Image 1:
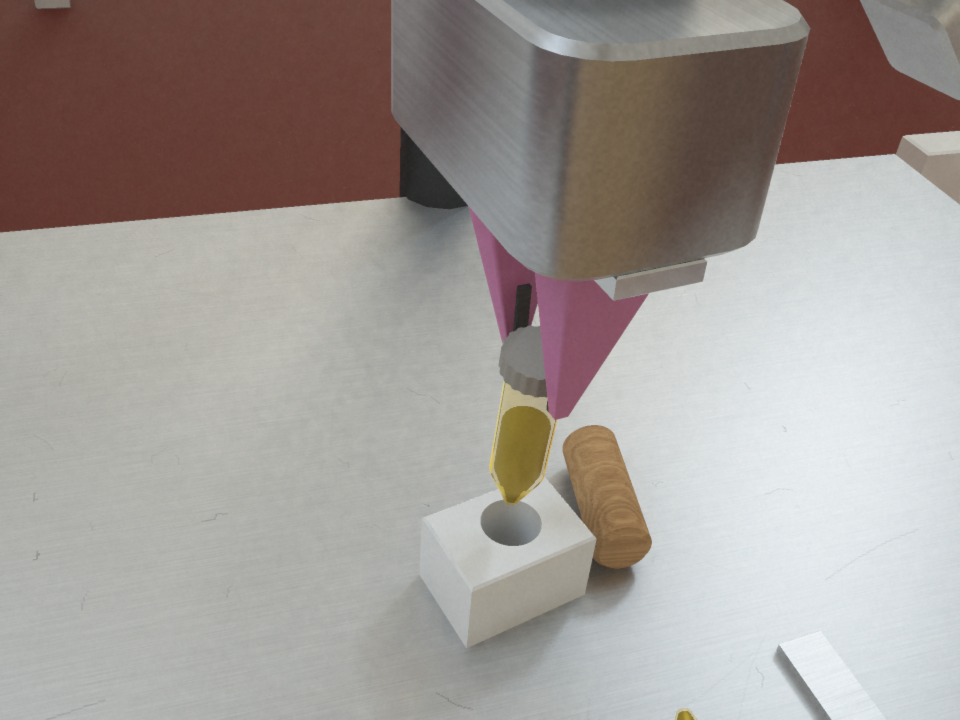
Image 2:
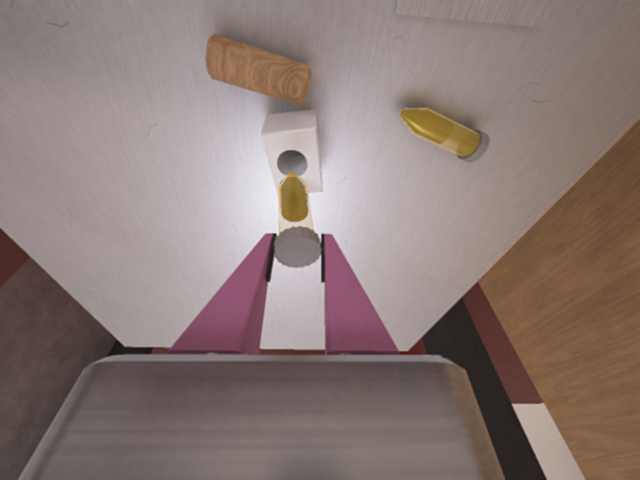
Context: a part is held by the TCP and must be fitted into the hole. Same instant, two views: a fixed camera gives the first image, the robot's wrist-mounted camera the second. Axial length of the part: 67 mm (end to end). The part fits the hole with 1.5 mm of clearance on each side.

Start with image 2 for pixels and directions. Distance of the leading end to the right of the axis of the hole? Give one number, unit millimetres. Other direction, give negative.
0.1

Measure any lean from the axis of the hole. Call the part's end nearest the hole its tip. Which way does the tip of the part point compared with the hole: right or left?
Left

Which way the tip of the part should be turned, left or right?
It should be turned to the right.

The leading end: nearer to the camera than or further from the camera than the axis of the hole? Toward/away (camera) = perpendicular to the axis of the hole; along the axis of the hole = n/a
Further

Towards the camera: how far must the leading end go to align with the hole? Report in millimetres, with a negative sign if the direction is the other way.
1.1
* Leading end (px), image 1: (511, 500)
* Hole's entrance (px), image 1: (511, 522)
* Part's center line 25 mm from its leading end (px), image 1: (520, 450)
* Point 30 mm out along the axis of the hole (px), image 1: (519, 458)
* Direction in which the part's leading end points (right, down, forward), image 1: [-0.10, 0.71, 0.70]
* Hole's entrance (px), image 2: (292, 164)
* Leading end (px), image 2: (291, 174)
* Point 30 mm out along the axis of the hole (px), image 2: (290, 190)
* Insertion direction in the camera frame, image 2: [-0.04, -0.72, 0.69]
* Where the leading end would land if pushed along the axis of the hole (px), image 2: (292, 165)
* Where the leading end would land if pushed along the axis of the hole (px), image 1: (508, 522)
